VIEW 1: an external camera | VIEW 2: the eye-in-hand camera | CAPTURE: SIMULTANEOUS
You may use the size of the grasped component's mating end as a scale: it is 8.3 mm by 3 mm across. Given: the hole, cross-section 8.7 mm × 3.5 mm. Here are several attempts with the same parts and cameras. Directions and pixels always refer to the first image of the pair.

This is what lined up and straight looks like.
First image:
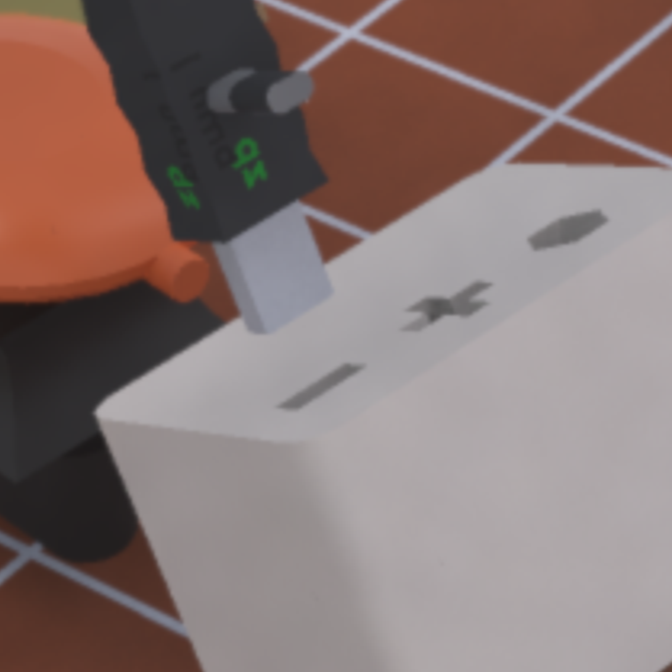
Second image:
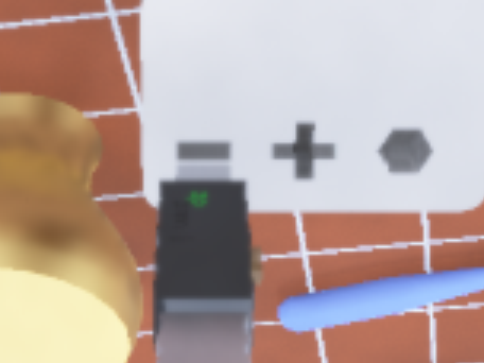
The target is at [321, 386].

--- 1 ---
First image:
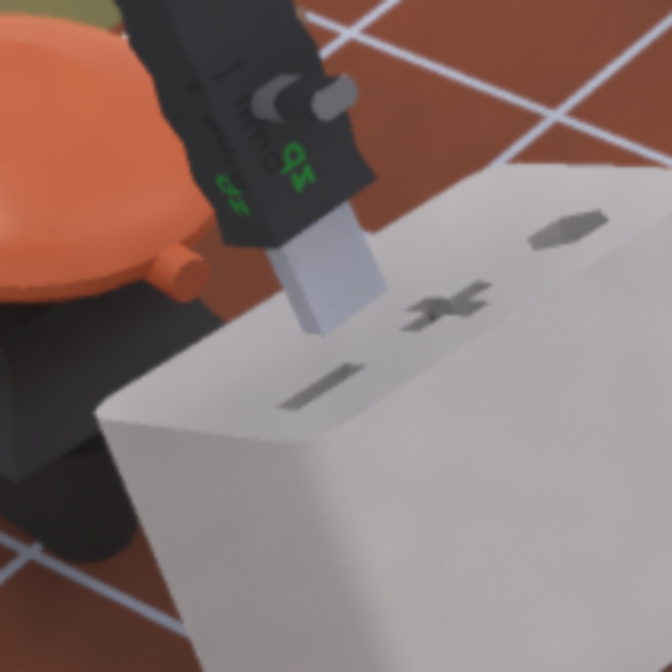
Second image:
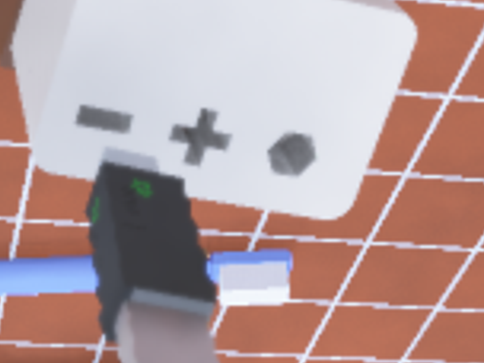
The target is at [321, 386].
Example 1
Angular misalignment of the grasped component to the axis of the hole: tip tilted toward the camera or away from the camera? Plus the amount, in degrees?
away, 2.1°
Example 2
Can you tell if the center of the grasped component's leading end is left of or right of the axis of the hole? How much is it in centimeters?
right, 0.47 cm

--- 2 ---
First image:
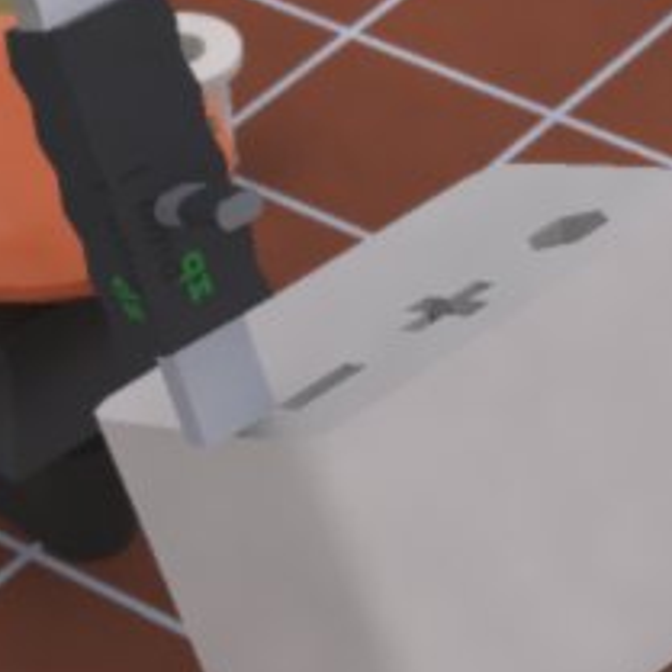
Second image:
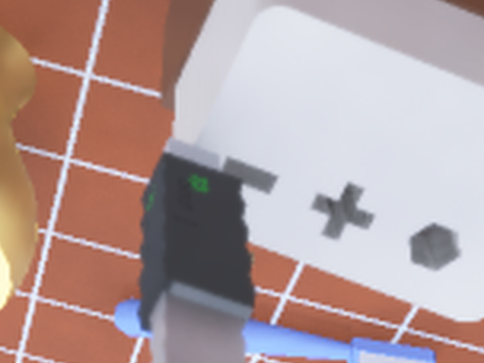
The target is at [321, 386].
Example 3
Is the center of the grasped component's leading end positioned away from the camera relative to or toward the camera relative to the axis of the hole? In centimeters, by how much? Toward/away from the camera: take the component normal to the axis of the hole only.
toward, 0.46 cm
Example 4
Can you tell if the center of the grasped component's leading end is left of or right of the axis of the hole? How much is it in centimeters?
left, 0.88 cm
